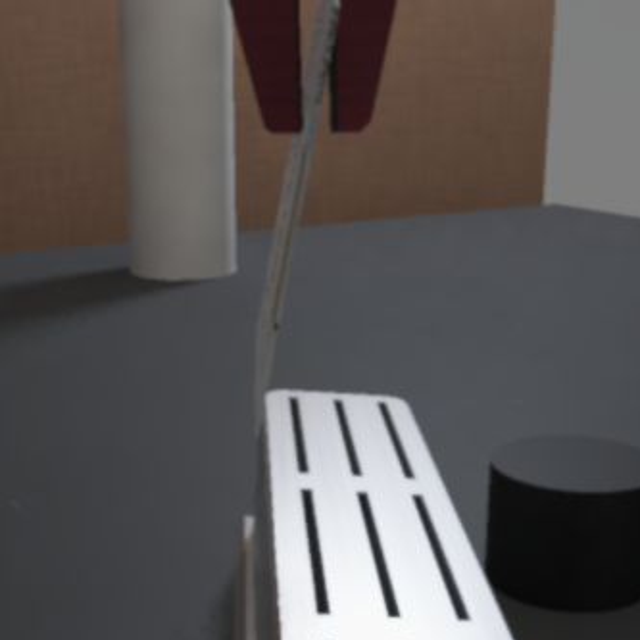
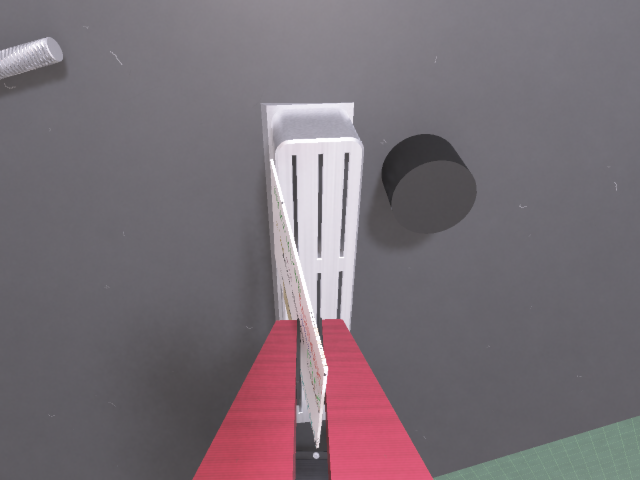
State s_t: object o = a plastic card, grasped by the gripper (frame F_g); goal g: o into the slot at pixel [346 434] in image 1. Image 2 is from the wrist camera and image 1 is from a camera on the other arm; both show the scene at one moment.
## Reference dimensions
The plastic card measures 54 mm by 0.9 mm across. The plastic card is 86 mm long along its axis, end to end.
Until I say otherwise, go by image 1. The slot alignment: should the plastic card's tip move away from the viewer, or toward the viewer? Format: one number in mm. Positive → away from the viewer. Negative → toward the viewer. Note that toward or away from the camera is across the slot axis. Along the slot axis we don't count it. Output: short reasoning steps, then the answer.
Image 1: tip at (257, 379), slot at (346, 434)
Image 2: tip at (273, 212), slot at (320, 211)
Let g be the gap along the axis, d the offset away from image 1's camera, and s the offset to the right in image 1
s ≈ -21.1 mm
In image 1 it looks 10.5 mm out along the axis: 0.95 g + 0.3 d + 0.01 s = 10.5
In image 2 it looks -3.9 mm out along the axis: 0.55 g - 0.8 d + 0.23 s = -3.9
Solving: g = 9.6 mm, d = 5.4 mm
=> -5.4

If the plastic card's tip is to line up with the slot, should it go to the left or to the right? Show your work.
Tip at (257, 379), slot at (346, 434)
Gap along the axis ≈ 9.5 mm
Pushed straight in, it lands at (254, 419)
Its miss has a component of 93.0 px to the left
Scale that way ≈ 4.41 px/mm
Offset = 93.0 / 4.41 = 21.1 mm
=> Right

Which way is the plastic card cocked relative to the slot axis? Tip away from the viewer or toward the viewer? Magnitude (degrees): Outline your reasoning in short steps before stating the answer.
If it were straight, the plastic card would be seen about 75° from end-on
It's seen about 65° from end-on
Its tail end leans 75 - 65 = 10° toward the viewer, so its tip points away from the viewer
=> Away, 10°
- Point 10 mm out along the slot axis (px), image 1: (350, 391)
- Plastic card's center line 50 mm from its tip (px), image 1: (297, 163)
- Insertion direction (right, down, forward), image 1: [-0.09, 0.94, 0.32]
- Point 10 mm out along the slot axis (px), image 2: (323, 223)
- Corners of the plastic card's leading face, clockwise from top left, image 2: (270, 162), (272, 161), (276, 253), (274, 253)
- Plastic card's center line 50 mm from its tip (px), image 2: (297, 311)
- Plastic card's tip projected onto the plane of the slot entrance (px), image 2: (272, 200)

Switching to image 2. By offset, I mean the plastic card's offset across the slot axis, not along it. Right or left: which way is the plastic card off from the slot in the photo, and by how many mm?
Left, 19.7 mm

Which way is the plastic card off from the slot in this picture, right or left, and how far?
Left, 19.7 mm
